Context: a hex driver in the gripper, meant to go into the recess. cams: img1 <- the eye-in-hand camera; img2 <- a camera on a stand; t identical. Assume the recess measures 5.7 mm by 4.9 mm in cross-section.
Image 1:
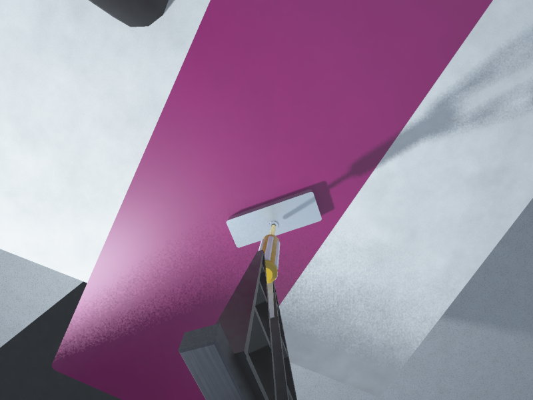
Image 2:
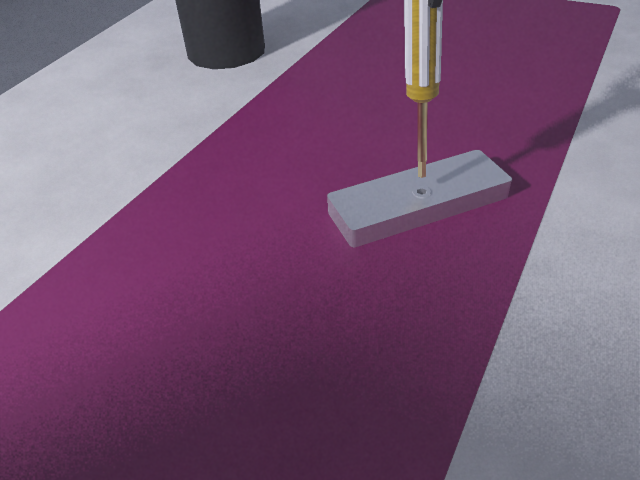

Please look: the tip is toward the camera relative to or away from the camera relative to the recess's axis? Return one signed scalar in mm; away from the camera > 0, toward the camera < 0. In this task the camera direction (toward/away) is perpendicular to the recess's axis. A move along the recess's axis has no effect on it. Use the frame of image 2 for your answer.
+2.4
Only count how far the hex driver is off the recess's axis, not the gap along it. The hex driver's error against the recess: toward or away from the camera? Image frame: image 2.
Away
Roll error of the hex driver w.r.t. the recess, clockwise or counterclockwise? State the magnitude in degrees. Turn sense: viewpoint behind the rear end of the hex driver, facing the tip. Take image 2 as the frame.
Hard to tell from this view: somewhere between 19 deg clockwise and 23 deg counterclockwise. A closer look or another angle would help.
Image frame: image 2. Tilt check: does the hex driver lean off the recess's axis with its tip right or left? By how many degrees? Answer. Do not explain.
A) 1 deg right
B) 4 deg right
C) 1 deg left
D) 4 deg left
B
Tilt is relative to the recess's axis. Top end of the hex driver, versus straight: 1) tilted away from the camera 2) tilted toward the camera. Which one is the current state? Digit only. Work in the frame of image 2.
1
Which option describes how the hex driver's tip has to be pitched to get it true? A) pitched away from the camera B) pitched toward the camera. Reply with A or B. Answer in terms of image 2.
A
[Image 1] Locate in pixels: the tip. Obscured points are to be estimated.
[273, 226]
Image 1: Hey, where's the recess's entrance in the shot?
[273, 225]
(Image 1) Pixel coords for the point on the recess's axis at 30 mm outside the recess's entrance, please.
[273, 237]
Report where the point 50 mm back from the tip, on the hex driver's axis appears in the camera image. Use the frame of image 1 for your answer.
[270, 244]
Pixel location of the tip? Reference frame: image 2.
[421, 175]
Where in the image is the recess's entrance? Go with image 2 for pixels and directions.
[421, 191]
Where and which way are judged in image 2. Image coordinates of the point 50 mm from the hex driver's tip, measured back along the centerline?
[422, 87]
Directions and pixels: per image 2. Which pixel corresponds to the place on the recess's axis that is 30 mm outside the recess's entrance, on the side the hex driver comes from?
[425, 144]
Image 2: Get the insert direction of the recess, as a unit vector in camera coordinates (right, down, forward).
[0.05, 0.73, 0.68]
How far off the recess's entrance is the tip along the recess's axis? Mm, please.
8.7 mm
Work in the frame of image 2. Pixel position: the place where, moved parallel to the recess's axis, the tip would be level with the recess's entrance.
[420, 188]
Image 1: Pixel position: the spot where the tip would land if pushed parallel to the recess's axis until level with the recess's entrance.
[273, 223]
